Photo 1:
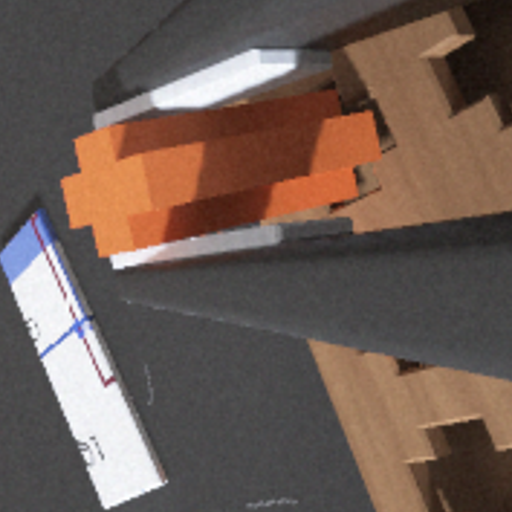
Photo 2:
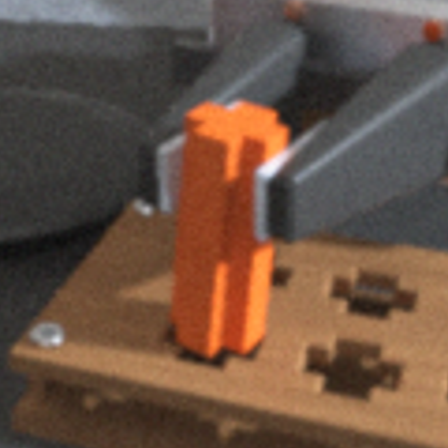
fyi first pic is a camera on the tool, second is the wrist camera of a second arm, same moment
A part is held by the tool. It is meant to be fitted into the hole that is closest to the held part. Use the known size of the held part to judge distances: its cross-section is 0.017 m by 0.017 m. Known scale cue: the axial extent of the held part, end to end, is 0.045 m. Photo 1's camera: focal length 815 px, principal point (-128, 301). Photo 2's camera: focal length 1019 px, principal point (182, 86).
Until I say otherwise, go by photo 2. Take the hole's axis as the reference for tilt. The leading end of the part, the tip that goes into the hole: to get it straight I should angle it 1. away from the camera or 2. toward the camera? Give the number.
2
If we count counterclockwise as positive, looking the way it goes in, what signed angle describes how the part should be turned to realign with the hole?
15°
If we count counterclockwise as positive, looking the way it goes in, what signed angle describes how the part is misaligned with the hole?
-15°
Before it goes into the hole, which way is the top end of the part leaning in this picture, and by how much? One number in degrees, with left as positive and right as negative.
-3°
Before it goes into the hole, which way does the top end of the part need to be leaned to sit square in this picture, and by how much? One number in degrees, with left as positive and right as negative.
3°
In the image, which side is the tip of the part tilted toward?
Left
